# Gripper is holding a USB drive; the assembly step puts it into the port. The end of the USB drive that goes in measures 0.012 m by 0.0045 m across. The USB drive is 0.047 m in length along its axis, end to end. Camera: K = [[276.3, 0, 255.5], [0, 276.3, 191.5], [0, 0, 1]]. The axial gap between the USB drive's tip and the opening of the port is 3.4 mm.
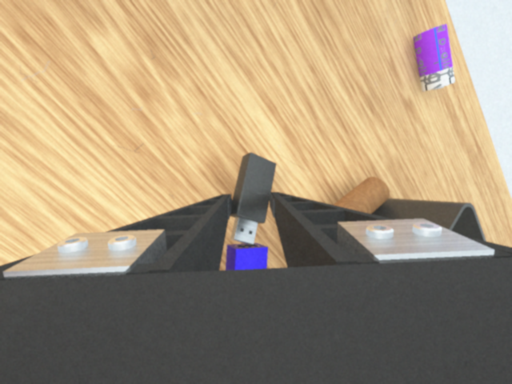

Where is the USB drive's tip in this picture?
(242, 242)
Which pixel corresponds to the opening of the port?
(247, 245)
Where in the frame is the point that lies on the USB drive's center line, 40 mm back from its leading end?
(257, 171)
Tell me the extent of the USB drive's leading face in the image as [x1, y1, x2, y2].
[230, 239, 253, 244]
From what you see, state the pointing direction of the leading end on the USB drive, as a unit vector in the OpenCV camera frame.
[-0.20, 0.94, -0.26]
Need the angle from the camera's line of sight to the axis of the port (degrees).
78 degrees
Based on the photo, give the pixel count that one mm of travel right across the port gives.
1.8
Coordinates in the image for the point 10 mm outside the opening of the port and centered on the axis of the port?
(248, 227)
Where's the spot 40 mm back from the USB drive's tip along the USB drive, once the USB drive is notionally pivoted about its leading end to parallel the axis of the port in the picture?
(246, 165)
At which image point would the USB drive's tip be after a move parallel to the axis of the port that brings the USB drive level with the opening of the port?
(241, 248)
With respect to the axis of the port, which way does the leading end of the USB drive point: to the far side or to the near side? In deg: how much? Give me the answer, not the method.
Near side, 16 degrees
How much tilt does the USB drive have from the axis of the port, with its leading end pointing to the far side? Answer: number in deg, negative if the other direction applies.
-16
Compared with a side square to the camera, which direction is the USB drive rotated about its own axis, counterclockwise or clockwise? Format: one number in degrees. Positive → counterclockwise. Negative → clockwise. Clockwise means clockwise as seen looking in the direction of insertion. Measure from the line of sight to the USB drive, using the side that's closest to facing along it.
28
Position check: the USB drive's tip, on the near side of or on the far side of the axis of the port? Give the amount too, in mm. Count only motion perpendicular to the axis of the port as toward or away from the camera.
Hard to tell from this view: probably between 11 mm to the near side and 1 mm to the far side. I'd look again from closer, or from another side.
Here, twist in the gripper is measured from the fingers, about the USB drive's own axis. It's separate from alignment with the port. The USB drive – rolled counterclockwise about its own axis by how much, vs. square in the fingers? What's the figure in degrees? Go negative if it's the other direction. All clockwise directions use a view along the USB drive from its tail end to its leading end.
31
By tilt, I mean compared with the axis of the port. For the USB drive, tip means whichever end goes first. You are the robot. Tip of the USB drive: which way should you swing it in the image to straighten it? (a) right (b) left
a
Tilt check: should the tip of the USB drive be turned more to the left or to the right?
right
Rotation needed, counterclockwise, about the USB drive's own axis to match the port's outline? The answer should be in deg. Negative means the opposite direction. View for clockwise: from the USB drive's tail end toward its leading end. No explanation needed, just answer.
1
